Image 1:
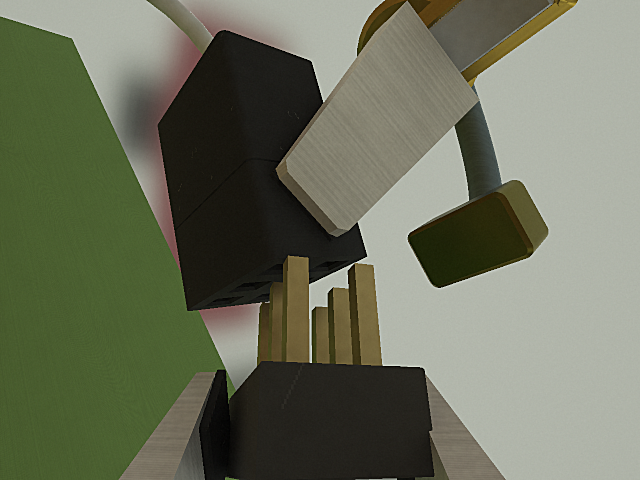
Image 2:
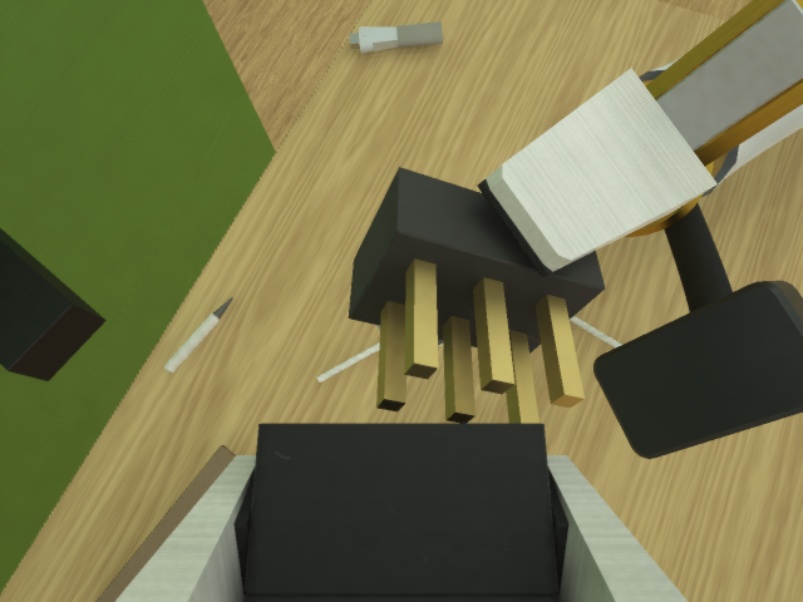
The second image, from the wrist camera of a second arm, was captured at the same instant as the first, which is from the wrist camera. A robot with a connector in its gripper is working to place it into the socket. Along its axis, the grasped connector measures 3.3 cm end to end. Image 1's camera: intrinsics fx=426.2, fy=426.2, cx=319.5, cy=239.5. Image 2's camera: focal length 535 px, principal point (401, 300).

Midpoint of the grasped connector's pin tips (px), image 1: (310, 288)
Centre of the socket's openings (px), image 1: (273, 284)
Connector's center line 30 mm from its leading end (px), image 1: (312, 456)
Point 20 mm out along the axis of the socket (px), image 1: (293, 376)
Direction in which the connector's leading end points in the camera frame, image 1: [-0.02, -0.89, 0.46]
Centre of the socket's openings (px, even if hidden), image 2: (401, 432)
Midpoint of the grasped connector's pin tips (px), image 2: (478, 403)
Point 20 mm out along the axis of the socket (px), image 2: (401, 306)
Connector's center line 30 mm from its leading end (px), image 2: (467, 255)
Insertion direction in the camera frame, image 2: [0.00, 0.95, -0.32]
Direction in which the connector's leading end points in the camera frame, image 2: [-0.02, 0.81, -0.59]
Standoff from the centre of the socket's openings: 4.3 mm
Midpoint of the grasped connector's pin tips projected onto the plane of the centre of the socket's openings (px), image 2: (479, 432)
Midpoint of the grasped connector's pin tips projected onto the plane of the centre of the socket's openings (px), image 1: (305, 268)
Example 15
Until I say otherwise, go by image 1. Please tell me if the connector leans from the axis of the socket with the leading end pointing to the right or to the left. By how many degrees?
Right, 13°
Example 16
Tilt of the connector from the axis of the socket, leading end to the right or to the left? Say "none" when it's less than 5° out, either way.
Right
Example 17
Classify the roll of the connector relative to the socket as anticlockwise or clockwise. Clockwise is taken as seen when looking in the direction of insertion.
Anticlockwise
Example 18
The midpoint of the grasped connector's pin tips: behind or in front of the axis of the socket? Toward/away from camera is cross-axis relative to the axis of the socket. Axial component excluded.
In front
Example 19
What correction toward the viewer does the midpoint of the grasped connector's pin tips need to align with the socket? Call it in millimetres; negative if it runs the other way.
-9.1
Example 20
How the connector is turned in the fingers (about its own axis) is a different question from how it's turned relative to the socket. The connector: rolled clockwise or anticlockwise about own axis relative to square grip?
Clockwise
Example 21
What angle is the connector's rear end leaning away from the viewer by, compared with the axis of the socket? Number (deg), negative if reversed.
-12
